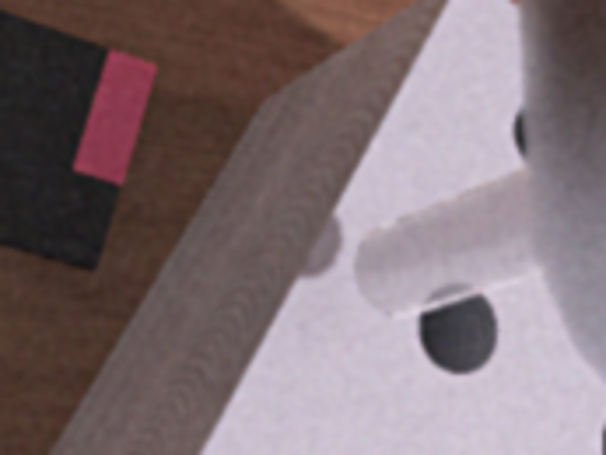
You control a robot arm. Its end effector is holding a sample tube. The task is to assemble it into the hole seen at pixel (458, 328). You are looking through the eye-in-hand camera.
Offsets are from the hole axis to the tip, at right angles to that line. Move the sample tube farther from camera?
Yes

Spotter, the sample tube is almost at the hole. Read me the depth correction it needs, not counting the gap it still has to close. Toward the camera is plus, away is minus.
-12 mm

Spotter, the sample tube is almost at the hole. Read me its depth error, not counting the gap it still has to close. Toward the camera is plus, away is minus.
+12 mm

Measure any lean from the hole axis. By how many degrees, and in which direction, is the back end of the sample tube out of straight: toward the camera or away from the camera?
5°, away from the camera

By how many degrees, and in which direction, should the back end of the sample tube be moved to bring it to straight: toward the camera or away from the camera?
5°, toward the camera

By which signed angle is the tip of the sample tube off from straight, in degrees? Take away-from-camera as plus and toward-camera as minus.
-5°

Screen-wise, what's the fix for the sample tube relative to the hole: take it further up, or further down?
Take it further down on the screen.

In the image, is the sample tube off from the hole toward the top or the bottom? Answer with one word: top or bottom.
top
